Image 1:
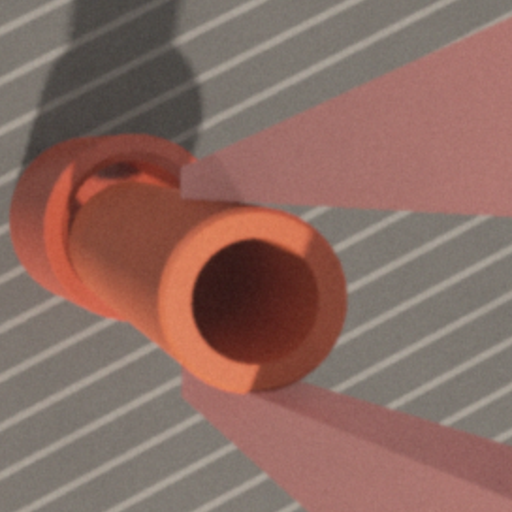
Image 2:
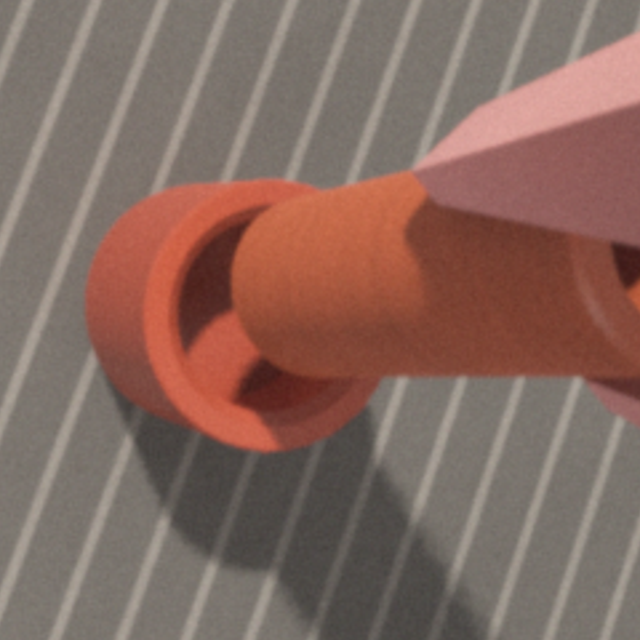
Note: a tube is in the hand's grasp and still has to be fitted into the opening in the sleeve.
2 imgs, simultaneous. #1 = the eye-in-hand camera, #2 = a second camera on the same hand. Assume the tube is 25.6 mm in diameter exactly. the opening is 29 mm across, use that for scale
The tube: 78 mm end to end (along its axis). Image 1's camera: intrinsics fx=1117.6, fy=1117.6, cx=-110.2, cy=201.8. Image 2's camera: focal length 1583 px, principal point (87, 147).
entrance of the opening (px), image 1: (136, 228)
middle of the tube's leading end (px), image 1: (132, 243)
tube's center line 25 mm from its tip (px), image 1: (161, 257)
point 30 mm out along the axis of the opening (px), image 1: (189, 238)
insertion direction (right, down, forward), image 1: [-0.11, -0.04, 0.99]
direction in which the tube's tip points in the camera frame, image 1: [0.00, -0.06, 1.00]
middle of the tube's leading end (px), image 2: (313, 286)
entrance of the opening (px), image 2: (274, 315)
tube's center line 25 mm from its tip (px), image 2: (403, 275)
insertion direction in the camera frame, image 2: [-0.26, 0.04, 0.97]
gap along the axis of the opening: 10.7 mm
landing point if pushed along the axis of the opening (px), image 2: (285, 283)
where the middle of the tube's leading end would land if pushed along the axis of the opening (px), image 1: (115, 239)
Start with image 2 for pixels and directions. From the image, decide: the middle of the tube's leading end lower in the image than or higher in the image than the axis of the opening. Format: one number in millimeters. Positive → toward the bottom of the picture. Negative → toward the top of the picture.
-5.0
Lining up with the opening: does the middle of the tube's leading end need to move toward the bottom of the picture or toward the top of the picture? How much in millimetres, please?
5.0 mm down
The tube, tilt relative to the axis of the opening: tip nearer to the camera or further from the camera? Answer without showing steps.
nearer
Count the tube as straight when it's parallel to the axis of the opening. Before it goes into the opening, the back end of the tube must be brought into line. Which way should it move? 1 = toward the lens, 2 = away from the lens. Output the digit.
1
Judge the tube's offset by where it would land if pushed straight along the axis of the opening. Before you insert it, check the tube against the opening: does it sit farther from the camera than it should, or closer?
Farther
